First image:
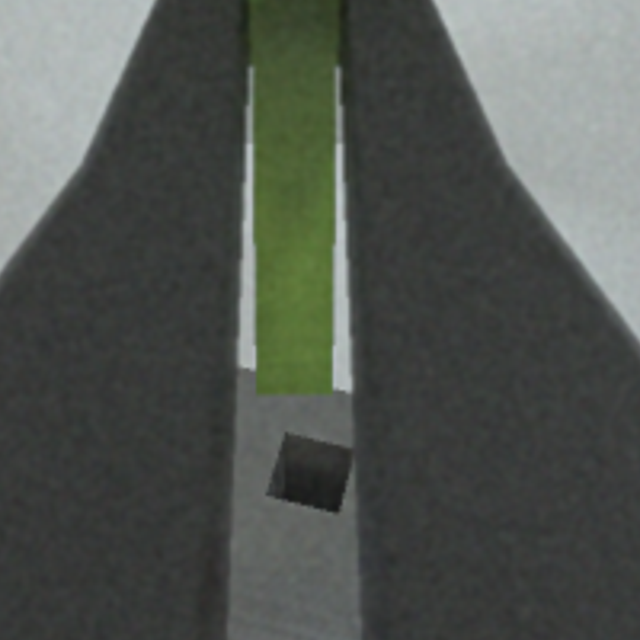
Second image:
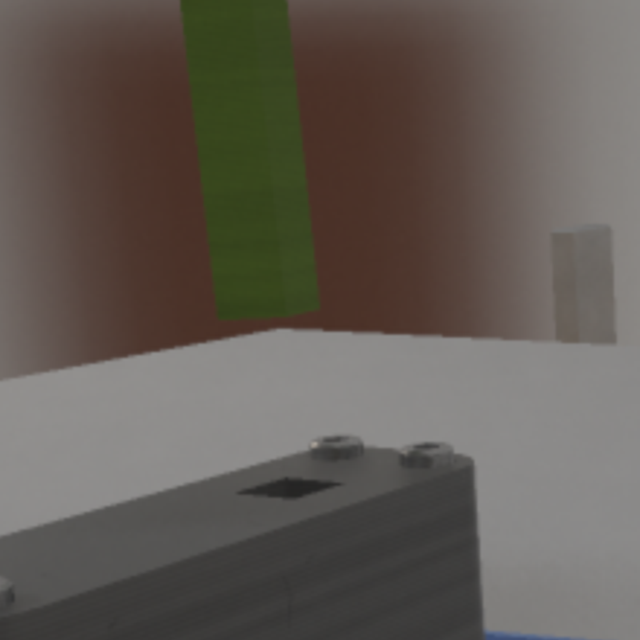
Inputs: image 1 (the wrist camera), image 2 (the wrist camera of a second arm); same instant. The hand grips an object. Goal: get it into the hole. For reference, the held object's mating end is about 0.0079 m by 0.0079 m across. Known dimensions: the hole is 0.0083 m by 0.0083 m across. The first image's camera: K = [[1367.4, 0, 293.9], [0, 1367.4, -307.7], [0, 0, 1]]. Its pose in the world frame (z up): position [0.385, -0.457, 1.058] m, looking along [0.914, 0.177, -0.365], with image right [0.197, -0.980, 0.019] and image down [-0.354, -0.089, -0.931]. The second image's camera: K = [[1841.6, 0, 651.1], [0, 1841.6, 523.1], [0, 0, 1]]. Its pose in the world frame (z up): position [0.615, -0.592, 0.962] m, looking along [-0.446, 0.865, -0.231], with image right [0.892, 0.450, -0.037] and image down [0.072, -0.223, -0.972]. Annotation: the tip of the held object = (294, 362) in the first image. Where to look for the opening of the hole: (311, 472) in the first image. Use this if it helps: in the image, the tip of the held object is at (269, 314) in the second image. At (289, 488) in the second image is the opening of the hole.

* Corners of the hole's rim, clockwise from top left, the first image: (285, 432), (355, 449), (339, 514), (265, 495)
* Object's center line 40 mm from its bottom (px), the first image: (294, 53)
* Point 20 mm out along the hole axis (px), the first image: (315, 335)
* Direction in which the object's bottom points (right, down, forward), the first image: [0.00, 0.92, 0.40]
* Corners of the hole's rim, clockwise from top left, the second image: (233, 493), (285, 477), (345, 483), (293, 499)
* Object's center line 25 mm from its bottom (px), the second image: (242, 70)
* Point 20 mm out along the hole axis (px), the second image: (273, 299)
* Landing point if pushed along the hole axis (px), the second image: (284, 483)
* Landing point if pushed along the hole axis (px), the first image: (291, 486)

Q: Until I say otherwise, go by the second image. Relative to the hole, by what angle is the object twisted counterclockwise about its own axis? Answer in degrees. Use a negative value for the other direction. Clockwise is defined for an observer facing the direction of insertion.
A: 14.8

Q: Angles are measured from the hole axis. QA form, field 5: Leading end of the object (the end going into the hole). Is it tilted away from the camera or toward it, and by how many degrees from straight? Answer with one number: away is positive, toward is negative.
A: -2.0°

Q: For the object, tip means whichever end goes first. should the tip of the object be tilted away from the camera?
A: yes

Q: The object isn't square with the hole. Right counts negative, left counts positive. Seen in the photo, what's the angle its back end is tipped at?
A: 1.5°

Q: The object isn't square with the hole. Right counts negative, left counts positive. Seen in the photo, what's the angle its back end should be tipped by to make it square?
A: -1.5°

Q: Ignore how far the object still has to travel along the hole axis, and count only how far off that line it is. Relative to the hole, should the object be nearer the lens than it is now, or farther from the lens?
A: Nearer

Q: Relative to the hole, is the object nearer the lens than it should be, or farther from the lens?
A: Farther

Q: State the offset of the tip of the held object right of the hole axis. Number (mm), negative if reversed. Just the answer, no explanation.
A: -0.5

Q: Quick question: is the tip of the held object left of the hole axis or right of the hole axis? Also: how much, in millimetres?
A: Left, 0.5 mm

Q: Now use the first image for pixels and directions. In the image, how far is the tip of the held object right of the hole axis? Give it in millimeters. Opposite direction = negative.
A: -2.2

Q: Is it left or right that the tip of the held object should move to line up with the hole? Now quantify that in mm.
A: Right, 2.2 mm
